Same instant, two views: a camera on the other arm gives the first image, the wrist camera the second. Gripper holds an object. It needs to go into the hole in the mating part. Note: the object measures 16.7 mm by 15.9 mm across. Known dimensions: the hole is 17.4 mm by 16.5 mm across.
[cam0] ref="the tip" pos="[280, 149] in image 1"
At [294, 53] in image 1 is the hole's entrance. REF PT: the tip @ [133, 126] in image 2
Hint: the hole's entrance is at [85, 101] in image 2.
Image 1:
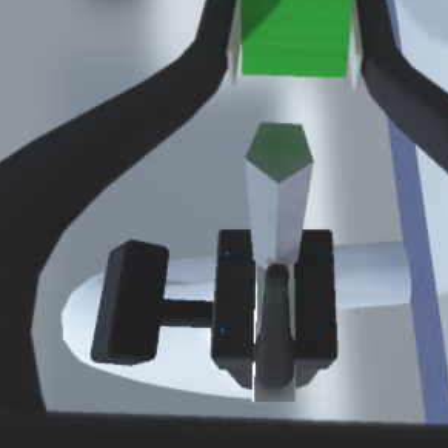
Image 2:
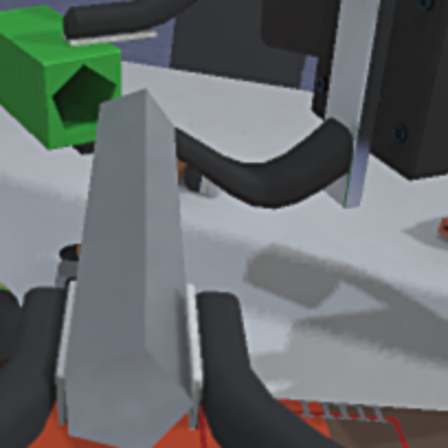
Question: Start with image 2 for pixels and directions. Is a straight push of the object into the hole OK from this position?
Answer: No. Swing the object's tail end 27.5° right, pivoting on its tip. Roll it 18.0° counterclockwise, as seen from its tail end. Shift the object 2.9 mm toward the bottom of the picture. Then guide it straight in.
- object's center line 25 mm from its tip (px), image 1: [278, 186]
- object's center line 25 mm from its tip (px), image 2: [132, 172]
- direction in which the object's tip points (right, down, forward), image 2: [0.04, -0.59, 0.81]
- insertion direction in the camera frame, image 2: [-0.43, -0.54, 0.73]
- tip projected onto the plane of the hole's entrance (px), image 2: [83, 89]
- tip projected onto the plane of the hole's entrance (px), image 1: [281, 52]

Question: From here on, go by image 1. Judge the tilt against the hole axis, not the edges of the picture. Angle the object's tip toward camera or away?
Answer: away

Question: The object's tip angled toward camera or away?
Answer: toward
